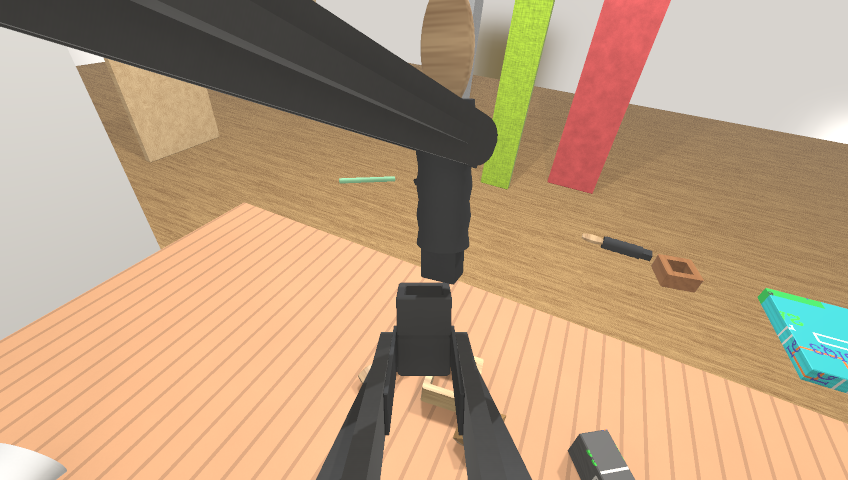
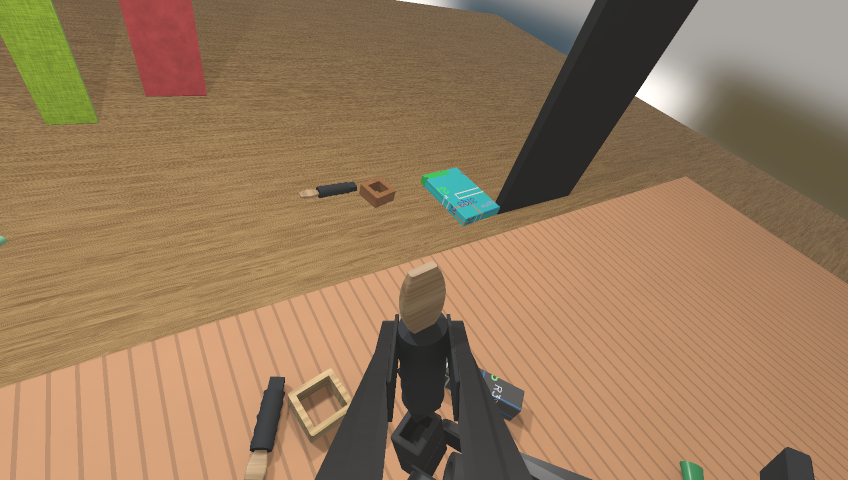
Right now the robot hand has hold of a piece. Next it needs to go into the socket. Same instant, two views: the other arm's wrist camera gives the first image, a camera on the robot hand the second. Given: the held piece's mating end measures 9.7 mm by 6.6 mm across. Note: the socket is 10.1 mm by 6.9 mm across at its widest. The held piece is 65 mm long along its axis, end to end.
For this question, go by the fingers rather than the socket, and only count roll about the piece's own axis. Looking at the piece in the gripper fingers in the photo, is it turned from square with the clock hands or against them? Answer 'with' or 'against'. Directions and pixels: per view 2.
against
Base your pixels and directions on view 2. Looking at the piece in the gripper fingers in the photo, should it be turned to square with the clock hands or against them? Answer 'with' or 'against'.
with
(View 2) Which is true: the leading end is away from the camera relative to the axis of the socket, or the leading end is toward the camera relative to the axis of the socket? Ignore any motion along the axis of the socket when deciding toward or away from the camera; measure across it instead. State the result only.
Away
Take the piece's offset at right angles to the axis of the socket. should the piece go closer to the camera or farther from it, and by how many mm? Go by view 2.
closer to the camera, 3.3 mm
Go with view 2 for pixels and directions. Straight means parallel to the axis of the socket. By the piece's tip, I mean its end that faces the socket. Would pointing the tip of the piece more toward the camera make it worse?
No
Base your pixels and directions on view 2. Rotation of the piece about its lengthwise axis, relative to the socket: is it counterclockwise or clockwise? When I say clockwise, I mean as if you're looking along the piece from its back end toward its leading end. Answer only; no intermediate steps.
Clockwise
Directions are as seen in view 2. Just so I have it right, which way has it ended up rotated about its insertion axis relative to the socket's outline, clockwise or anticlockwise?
Clockwise
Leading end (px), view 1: [442, 275]
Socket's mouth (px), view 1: [424, 289]
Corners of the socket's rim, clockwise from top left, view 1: [406, 285], [441, 285], [442, 294], [405, 294]
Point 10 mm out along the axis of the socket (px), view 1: [424, 255]
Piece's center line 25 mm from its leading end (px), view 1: [444, 186]
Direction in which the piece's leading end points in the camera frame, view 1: [0.00, 0.92, 0.39]
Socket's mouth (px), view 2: [416, 426]
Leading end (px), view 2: [423, 407]
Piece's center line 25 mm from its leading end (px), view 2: [423, 367]
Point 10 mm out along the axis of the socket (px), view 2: [411, 410]
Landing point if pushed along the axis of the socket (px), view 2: [424, 414]
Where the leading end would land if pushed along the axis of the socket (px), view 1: [441, 290]
